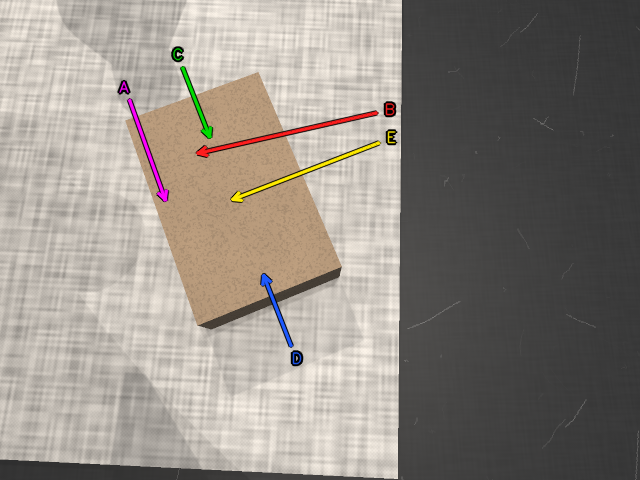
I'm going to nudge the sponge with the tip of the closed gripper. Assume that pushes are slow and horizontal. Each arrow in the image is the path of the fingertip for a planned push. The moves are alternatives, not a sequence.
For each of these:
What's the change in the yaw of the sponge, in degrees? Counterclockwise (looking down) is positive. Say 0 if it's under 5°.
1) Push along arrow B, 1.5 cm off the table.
41
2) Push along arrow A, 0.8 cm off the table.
22
